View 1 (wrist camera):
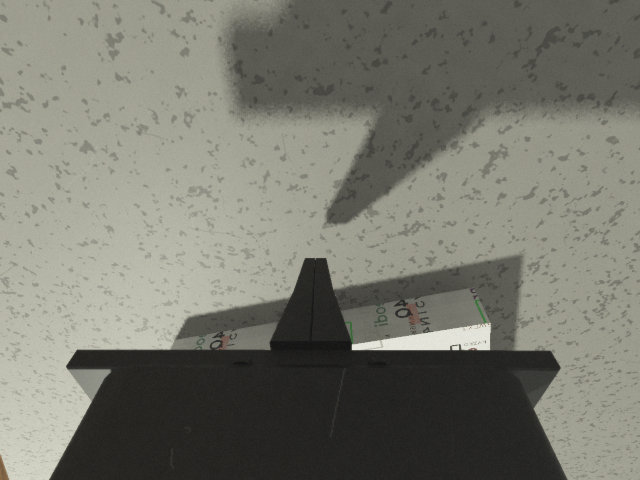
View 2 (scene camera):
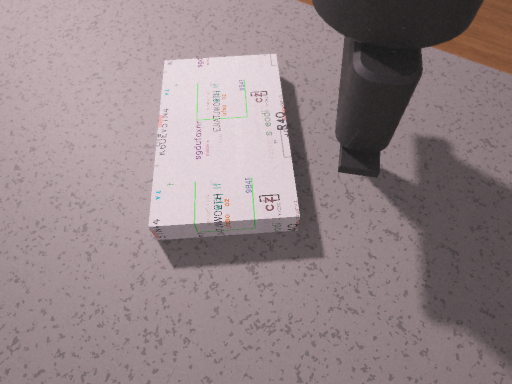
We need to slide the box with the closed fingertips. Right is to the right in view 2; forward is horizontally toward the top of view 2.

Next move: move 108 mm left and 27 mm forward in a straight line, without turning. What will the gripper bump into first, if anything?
The box
